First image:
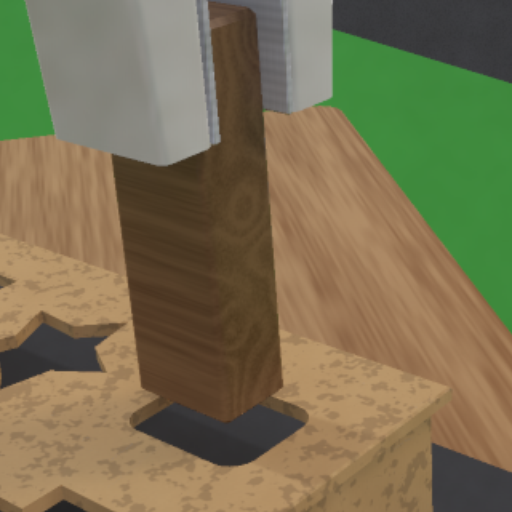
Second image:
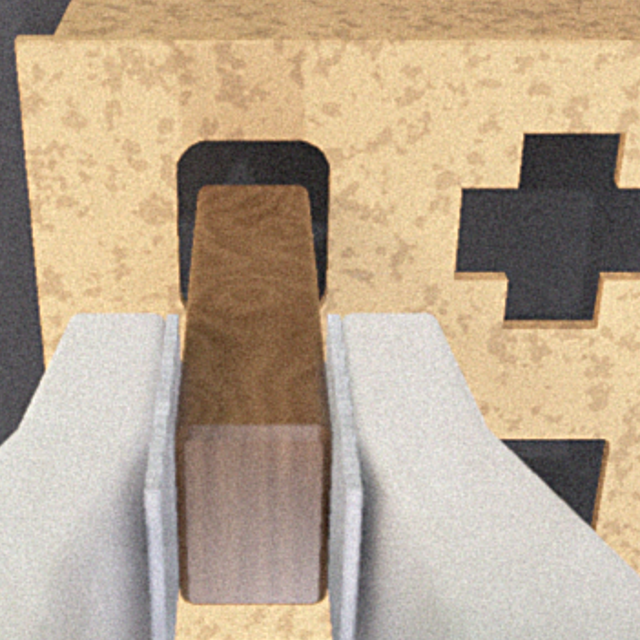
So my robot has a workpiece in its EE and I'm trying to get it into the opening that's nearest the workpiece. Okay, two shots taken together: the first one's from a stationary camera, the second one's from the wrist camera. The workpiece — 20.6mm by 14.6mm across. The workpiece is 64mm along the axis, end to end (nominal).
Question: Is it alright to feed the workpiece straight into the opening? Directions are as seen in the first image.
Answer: Yes. It's lined up and straight, so push it straight in.
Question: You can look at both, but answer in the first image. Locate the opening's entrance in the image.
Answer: (218, 418)
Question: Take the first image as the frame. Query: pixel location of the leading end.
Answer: (212, 390)
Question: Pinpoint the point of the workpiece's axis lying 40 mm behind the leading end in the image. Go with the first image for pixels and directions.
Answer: (189, 165)
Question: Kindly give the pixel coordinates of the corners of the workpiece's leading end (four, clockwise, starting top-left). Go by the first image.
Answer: (146, 390), (198, 360), (279, 390), (227, 424)
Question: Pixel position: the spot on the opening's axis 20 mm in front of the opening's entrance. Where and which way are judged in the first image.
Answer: (208, 312)
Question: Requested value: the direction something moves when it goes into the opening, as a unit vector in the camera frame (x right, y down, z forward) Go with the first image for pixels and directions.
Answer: [0.04, 0.90, 0.43]
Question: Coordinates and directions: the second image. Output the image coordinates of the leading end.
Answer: (253, 255)
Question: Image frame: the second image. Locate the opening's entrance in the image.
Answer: (253, 234)
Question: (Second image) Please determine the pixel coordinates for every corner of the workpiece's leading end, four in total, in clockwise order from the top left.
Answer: (205, 189), (300, 189), (298, 317), (208, 317)
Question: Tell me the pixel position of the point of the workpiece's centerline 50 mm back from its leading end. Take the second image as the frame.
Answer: (253, 446)
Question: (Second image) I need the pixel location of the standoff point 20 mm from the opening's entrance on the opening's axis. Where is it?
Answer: (253, 295)
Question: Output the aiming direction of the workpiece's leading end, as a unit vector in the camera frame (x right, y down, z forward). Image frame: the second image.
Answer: [0.00, -0.52, 0.85]
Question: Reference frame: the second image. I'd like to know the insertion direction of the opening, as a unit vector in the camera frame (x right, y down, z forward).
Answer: [0.00, -0.52, 0.85]
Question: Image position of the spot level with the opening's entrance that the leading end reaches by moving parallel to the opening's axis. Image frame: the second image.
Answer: (253, 240)
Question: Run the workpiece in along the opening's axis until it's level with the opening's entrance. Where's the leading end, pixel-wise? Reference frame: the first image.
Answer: (215, 416)
